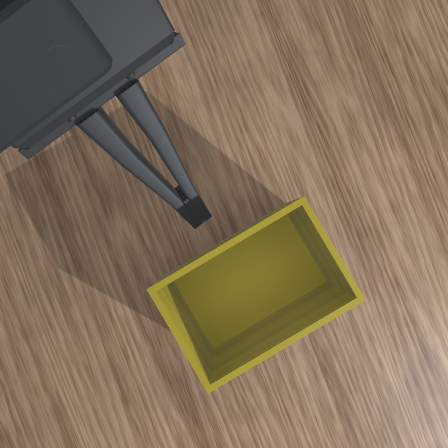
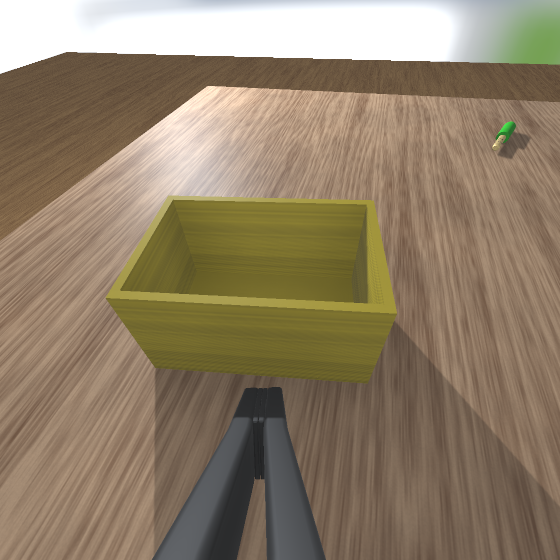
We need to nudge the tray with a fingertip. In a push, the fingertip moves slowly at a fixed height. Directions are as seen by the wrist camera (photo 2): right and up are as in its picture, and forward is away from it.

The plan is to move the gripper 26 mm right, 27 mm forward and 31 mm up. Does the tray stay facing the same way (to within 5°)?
No

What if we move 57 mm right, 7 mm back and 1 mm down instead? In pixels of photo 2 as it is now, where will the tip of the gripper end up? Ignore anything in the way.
(411, 421)

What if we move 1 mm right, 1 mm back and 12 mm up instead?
(266, 382)
